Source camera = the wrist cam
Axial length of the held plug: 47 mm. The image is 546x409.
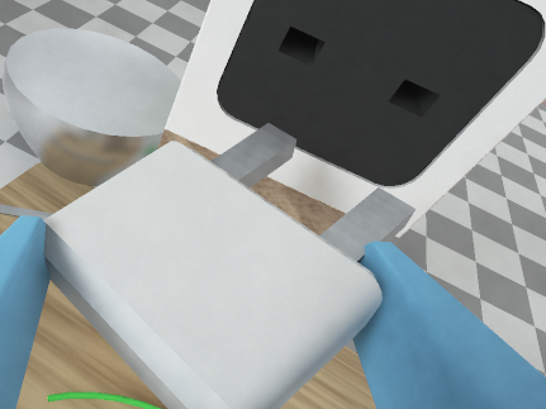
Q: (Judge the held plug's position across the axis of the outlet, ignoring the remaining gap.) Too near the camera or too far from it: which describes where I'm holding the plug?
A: Too far from it.
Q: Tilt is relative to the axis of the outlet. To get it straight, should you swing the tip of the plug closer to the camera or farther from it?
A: farther
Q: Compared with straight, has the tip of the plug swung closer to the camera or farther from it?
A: closer
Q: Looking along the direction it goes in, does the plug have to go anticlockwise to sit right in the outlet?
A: No
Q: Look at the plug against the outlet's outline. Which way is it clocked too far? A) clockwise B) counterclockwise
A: B
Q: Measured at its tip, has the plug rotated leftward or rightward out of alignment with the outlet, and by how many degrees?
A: Rightward, 32°
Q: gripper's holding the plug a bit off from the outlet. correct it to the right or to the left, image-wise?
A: to the right
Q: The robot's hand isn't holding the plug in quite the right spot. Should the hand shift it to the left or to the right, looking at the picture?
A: It should shift it to the right.
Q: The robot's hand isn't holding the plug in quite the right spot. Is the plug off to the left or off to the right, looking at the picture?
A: It's off to the left.
